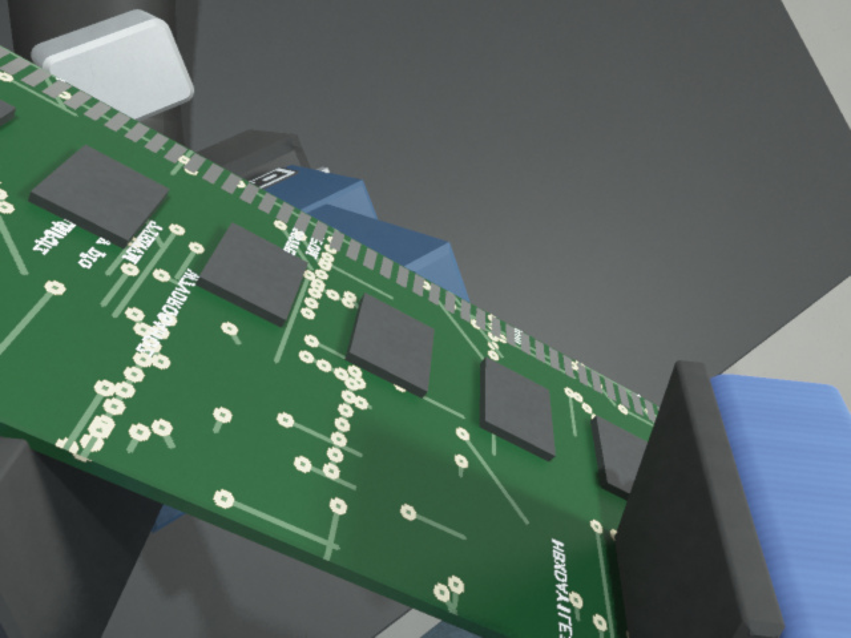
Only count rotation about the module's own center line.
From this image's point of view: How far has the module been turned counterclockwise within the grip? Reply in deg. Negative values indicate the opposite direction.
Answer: -27
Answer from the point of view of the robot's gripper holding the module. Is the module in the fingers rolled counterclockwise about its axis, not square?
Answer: no
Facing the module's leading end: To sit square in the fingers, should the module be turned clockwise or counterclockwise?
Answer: clockwise
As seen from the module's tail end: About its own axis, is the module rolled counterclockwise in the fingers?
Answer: no
